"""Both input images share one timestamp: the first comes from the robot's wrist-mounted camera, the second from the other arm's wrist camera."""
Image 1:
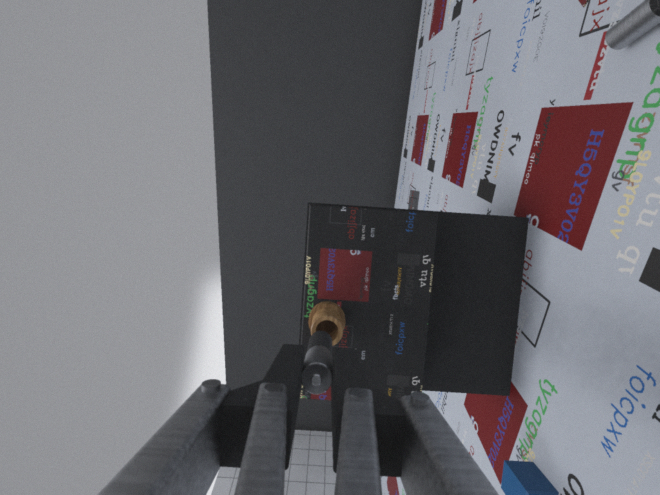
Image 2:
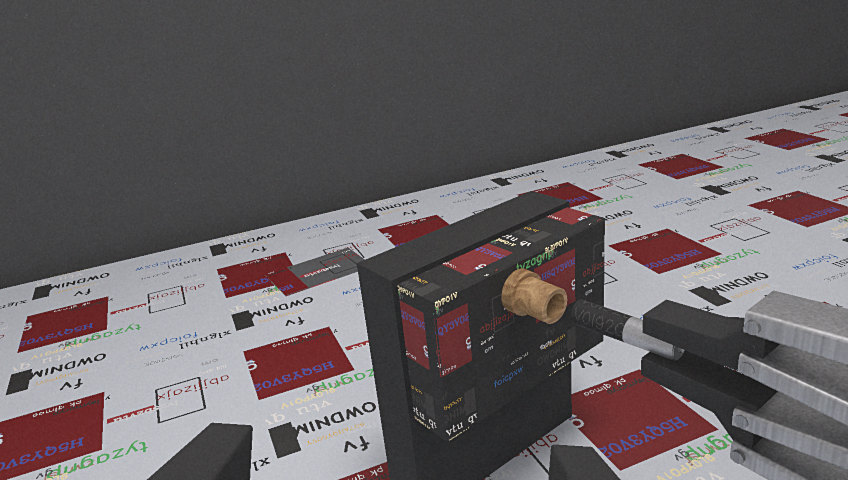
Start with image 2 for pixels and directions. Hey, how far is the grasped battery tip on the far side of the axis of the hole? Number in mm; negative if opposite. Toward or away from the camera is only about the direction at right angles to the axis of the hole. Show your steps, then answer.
Image 2: tip at (577, 311), hole at (555, 306)
Image 1: tip at (320, 341), hole at (326, 331)
Let g be the gap along the axis, d the offset away from image 2's camera, and s the offset downward in image 2
s ≈ -1.5 mm
In image 2 it looks 8.8 mm out along the axis: 0.82 g + 0.57 d = 8.8
In image 1 it looks 4.7 mm out along the axis: 0.31 g - 0.72 d + 0.62 s = 4.7
Solving: g = 12.4 mm, d = -2.5 mm
Answer: -2.5
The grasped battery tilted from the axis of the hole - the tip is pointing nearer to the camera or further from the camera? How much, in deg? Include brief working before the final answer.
Tip at (577, 311)
30 mm back along its center line: (644, 334)
If it were straight, that would be at (641, 338)
The difference has a component of 1.8 px further from the camera
At about 1.32 px/mm, that's 1.8 / 1.32 = 1.4 mm
Its rear end leans asin(1.4 / 30) = 3° that way, so its tip points nearer to the camera
Answer: Nearer, 3 degrees
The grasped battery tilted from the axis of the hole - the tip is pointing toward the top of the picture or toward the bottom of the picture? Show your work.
Tip at (577, 311)
30 mm back along its center line: (644, 334)
If it were straight, that would be at (641, 338)
The difference has a component of 4.5 px toward the top of the picture
At about 2.68 px/mm, that's 4.5 / 2.68 = 1.7 mm
Its rear end leans asin(1.7 / 30) = 3° that way, so its tip points toward the bottom of the picture
Answer: Down
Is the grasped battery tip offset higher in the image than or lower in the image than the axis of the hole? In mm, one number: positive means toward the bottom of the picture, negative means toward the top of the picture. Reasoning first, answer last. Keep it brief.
Tip at (577, 311), hole at (555, 306)
Gap along the axis ≈ 12.5 mm
Pushed straight in, it lands at (553, 301)
Its miss has a component of 3.6 px toward the top of the picture
Scale that way ≈ 2.38 px/mm
Offset = 3.6 / 2.38 = 1.5 mm
Answer: -1.5
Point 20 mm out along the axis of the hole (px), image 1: (326, 345)
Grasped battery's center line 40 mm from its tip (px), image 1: (317, 374)
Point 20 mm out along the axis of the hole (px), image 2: (594, 322)
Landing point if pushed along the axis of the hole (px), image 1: (321, 333)
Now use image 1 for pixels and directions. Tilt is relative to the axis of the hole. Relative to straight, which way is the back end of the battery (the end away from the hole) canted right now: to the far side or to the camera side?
Camera side
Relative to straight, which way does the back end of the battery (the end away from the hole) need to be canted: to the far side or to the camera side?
Far side
